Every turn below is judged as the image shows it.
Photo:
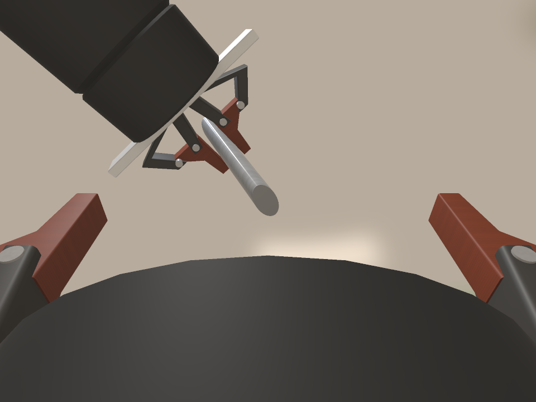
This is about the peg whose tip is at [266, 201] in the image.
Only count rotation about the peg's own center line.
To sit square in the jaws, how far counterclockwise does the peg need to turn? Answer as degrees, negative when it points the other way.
11
